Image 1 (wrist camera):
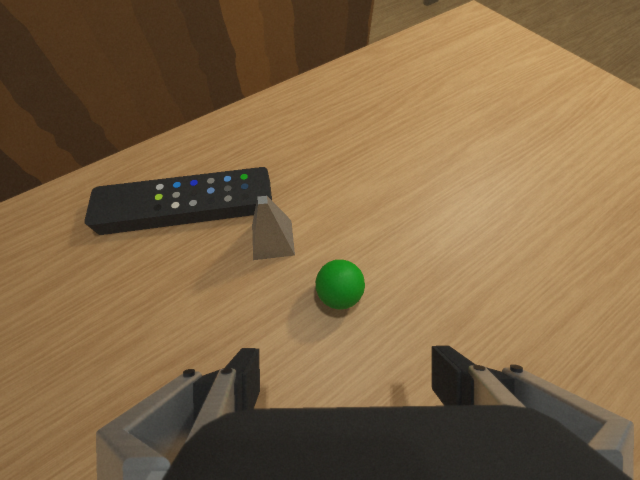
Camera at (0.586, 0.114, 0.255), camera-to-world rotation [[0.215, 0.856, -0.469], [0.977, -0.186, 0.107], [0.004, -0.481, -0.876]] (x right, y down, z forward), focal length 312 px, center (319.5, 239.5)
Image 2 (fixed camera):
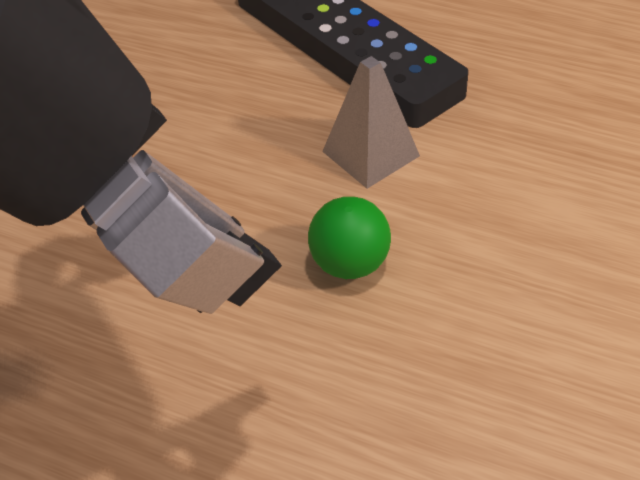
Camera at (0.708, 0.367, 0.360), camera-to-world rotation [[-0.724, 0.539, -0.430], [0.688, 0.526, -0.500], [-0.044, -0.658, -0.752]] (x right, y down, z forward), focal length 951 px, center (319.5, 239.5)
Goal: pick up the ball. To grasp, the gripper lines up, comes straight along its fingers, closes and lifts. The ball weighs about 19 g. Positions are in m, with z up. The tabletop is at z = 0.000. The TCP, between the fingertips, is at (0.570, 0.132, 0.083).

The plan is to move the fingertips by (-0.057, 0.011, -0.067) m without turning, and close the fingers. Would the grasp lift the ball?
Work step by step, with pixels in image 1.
Open fingertips: (279, 300) and (390, 299)
Their height above the table: 0.016 m
Way in: clear.
The fingers overlap it by 0.017 m from their tips.
Width at the pads: 0.038 m
Once gripped, the pads press on it about 15° from head-on.
Weight: about 19 g
Center of mass: (340, 284)
The pads can hold that.
Answer: Yes.

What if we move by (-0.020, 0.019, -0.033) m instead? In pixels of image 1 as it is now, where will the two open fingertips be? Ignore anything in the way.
(293, 336) and (430, 334)

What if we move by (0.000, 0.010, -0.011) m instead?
(282, 367) and (442, 365)
